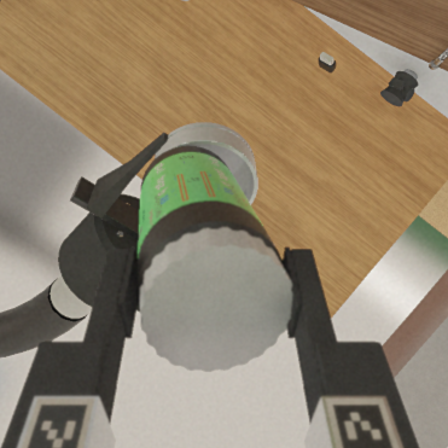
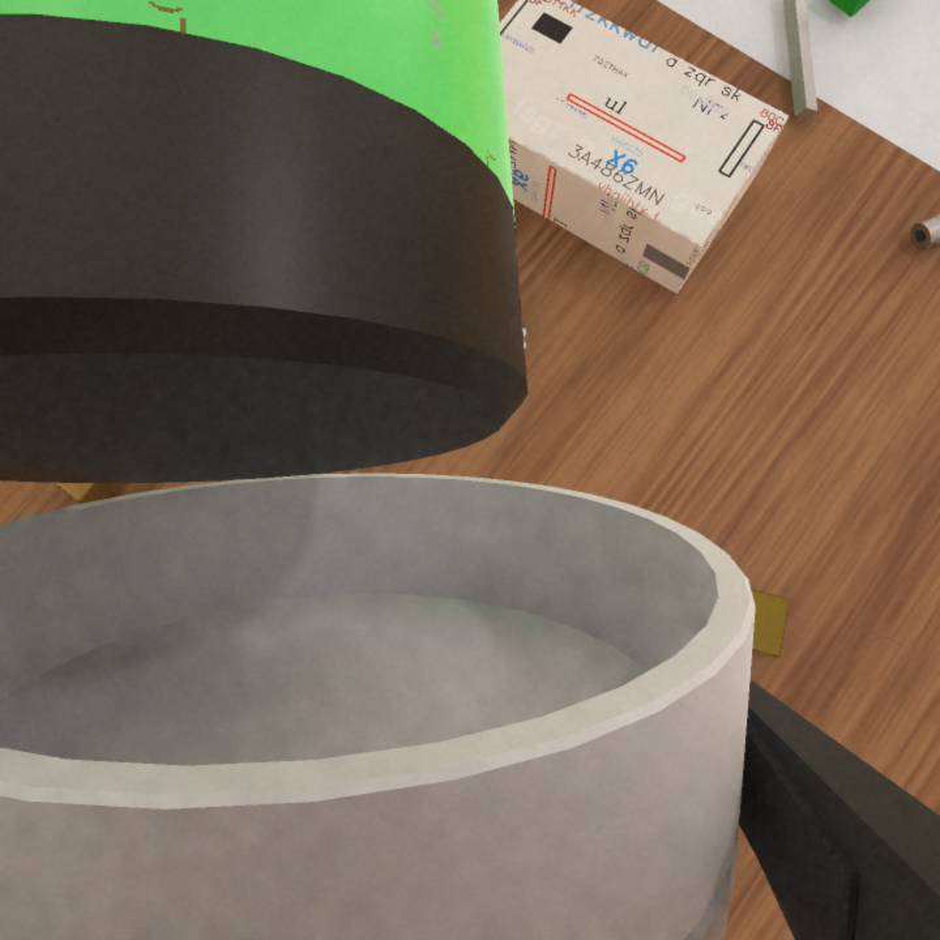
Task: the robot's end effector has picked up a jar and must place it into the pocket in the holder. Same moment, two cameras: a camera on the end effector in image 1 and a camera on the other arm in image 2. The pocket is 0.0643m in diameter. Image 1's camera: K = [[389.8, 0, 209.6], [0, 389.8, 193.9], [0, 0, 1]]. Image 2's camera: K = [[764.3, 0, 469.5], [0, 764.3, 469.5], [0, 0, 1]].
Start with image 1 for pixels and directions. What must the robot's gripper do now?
Swing the jar's back end 7.6 deg to the left and 16.4 deg away from the viewer, pivoting on its leading end. Move the jar 10.3 mm to the right and 4.9 mm away from the viewer. Then guide it straight in.
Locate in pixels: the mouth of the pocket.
(204, 187)
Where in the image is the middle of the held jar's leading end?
(187, 189)
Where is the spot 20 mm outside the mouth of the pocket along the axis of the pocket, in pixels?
(203, 207)
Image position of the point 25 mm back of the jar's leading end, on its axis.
(191, 206)
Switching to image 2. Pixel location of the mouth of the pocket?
(324, 551)
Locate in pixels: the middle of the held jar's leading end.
(175, 443)
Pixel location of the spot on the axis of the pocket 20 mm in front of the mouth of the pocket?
(315, 312)
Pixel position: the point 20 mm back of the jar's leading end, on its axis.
(169, 205)
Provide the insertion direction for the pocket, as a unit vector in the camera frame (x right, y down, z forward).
[0.00, 0.98, 0.19]
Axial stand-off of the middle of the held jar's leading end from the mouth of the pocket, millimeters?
9.7 mm
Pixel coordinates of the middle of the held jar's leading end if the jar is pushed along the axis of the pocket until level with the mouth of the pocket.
(183, 560)
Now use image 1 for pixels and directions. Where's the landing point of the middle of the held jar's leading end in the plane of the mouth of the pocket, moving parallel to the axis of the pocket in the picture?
(188, 180)
